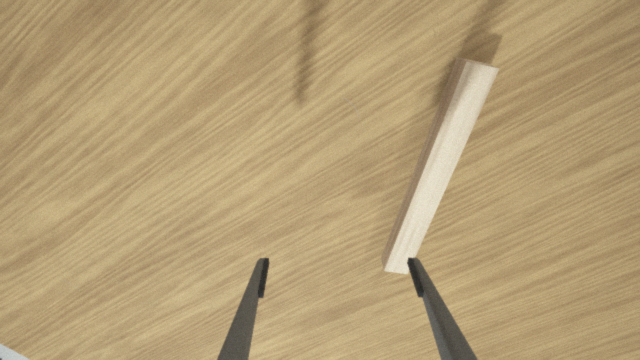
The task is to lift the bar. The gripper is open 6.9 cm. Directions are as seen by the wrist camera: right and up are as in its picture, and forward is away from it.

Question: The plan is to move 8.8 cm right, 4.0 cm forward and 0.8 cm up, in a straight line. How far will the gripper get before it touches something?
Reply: All the way

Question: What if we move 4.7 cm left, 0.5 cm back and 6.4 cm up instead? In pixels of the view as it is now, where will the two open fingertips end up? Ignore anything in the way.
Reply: (170, 129) and (312, 129)

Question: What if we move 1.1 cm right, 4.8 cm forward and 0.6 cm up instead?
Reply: (297, 233) and (403, 232)

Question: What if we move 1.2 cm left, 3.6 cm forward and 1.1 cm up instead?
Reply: (258, 227) and (371, 227)

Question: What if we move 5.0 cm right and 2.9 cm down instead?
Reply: (370, 318) and (508, 318)

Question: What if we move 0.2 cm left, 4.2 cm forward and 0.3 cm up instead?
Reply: (276, 239) and (385, 239)

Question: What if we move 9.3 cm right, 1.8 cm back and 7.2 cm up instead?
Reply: (472, 109) and (626, 109)

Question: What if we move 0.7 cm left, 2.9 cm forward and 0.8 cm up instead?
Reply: (265, 234) and (382, 234)
